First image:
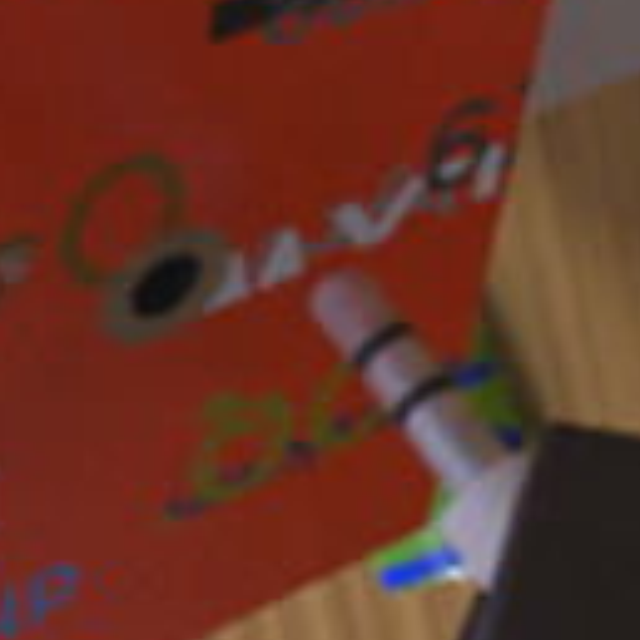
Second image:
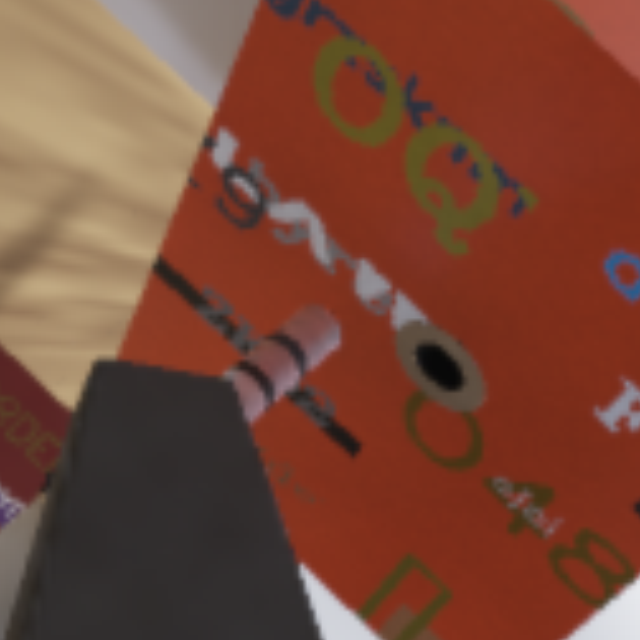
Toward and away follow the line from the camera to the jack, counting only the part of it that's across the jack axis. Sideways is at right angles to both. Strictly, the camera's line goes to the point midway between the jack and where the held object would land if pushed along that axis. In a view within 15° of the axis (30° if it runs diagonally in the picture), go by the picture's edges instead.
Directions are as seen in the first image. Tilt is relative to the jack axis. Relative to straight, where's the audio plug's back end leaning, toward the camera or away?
It's leaning away from the camera.

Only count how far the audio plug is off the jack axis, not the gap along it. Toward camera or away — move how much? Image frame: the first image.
4.0 mm toward the camera.

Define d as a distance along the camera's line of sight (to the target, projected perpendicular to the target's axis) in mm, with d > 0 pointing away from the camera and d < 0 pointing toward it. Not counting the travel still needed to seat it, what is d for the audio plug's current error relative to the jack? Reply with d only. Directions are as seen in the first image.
4.0

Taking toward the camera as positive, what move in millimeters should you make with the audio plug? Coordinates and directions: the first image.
4.0 mm

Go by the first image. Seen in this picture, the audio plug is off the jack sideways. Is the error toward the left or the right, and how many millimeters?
Toward the right, 6.4 mm

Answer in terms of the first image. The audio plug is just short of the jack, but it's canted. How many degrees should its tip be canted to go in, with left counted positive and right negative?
+3.5°

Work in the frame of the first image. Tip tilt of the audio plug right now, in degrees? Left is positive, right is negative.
-3.5°

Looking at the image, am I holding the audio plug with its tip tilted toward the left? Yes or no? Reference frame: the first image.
No
